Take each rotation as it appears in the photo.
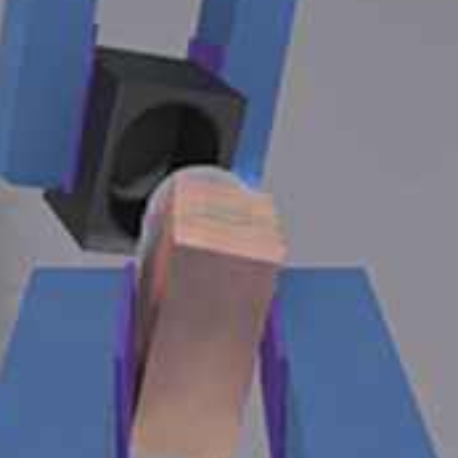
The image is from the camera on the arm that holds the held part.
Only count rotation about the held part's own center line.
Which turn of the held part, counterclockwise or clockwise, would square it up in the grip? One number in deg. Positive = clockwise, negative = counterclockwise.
-12

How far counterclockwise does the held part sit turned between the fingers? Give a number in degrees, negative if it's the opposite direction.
-12

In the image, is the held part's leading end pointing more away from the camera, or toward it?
Away
